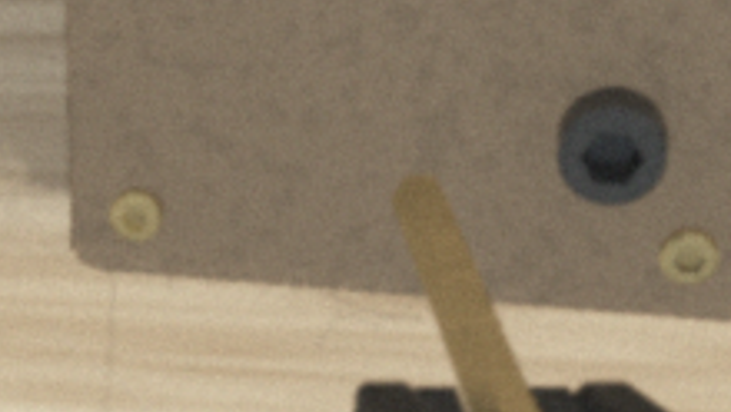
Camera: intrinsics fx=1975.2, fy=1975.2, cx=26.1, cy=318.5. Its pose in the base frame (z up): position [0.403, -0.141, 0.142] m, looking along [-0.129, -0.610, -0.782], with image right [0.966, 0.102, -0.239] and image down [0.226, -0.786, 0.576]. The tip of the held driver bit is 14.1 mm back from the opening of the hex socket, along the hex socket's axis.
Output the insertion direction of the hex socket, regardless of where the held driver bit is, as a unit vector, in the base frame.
[0.03, -0.15, -0.99]

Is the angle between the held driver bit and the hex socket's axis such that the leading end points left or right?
Left

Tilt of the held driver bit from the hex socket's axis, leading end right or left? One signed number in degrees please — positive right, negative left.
-13

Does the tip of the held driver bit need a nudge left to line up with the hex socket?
No

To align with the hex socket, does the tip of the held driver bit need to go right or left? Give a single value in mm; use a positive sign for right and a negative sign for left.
12.2

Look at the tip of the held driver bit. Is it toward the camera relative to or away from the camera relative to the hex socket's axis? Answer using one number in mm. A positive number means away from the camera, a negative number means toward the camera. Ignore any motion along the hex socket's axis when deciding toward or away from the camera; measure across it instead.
-2.4
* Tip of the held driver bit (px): (417, 196)
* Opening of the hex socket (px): (612, 159)
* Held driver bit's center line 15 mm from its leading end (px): (460, 302)
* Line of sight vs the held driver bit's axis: 26 deg
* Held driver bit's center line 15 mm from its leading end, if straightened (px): (397, 300)
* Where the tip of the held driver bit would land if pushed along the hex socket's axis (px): (433, 116)
